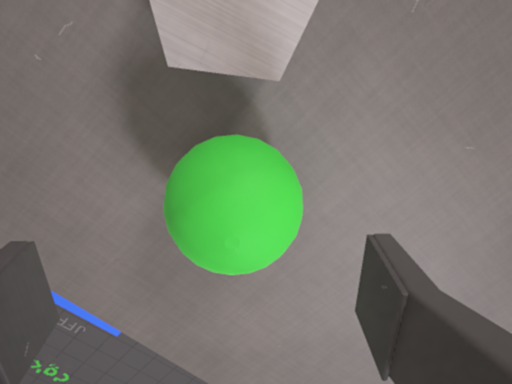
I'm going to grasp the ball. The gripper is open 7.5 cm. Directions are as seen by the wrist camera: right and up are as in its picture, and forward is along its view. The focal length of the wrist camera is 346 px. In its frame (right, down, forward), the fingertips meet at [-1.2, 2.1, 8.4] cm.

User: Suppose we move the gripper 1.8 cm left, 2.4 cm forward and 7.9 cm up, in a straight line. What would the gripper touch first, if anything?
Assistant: The pentagonal solid steel block

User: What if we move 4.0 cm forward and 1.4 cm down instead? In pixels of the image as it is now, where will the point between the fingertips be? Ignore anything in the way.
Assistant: [222, 289]

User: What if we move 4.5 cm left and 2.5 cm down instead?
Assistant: [20, 379]

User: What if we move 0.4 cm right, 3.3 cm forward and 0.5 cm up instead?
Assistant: [233, 238]

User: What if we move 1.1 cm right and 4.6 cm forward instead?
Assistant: [254, 247]

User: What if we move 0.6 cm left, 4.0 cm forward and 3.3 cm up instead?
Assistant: [204, 158]

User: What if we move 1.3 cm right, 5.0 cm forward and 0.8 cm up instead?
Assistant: [259, 226]

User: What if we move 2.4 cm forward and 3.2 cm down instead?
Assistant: [217, 362]

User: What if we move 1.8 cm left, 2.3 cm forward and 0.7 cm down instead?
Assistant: [159, 280]
